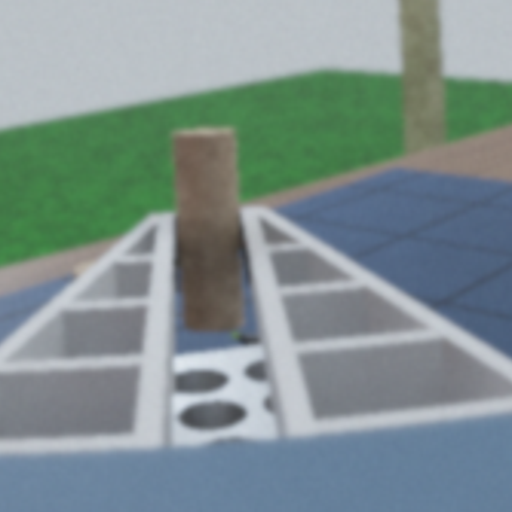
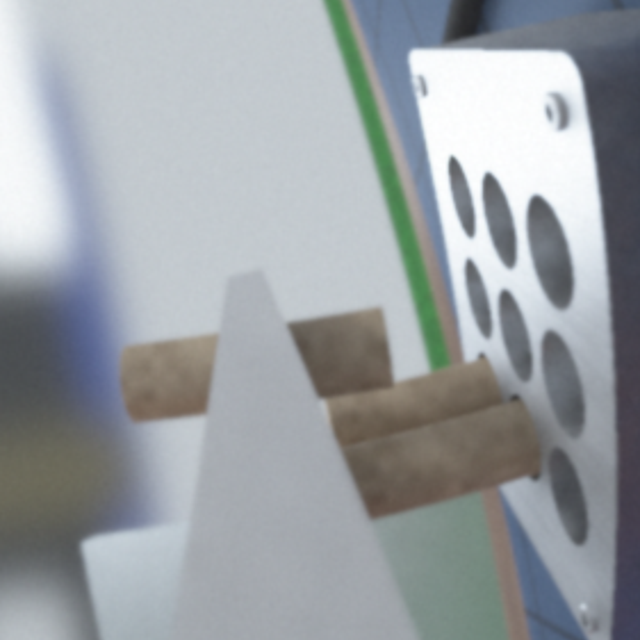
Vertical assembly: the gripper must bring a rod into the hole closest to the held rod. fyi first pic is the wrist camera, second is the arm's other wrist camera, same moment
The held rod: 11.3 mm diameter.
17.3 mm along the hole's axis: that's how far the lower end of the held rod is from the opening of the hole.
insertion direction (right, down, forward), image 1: [0.08, 0.99, 0.15]
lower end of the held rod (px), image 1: (214, 324)
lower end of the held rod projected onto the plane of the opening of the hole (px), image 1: (220, 407)
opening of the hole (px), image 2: (514, 335)
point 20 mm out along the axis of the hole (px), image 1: (204, 317)
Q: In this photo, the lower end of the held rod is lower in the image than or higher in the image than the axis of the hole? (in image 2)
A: higher
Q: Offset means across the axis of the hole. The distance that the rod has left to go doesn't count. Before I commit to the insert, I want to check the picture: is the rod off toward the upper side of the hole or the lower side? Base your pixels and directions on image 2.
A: It's off toward the upper side in the picture.
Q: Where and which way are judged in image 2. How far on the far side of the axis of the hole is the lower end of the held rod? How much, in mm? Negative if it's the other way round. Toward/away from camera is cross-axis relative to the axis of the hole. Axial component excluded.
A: +2
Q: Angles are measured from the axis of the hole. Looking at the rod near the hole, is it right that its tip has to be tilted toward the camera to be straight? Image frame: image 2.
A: No
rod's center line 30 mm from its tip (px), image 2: (173, 379)
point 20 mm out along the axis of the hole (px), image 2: (374, 373)
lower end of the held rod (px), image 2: (388, 346)
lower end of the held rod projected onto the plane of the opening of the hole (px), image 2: (506, 314)
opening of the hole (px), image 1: (212, 415)
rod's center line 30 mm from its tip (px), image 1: (205, 165)
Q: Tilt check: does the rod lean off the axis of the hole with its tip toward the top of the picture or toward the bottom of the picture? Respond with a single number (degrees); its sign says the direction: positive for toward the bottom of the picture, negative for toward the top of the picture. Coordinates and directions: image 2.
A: +5
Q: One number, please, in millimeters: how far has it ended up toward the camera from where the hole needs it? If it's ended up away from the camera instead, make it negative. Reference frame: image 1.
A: -3 mm
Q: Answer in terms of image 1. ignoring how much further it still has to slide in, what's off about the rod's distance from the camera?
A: it's too far
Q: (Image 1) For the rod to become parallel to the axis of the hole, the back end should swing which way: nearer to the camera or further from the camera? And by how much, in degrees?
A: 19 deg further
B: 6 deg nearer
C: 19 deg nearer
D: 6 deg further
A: B
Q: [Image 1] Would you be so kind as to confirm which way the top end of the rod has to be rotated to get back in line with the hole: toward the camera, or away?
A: Toward
